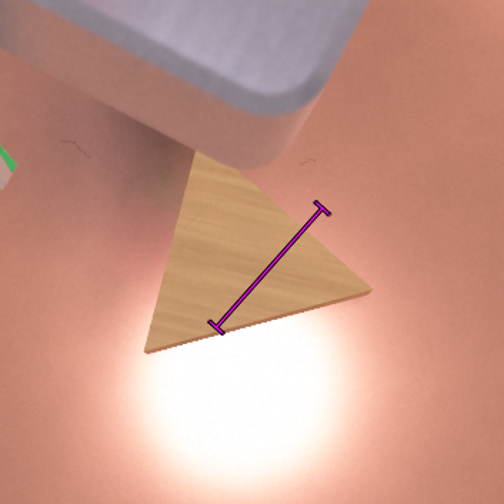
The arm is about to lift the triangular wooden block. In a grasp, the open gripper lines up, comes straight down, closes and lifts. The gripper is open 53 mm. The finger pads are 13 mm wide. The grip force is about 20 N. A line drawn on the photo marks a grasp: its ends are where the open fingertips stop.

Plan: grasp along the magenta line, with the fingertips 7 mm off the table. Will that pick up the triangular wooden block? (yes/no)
no
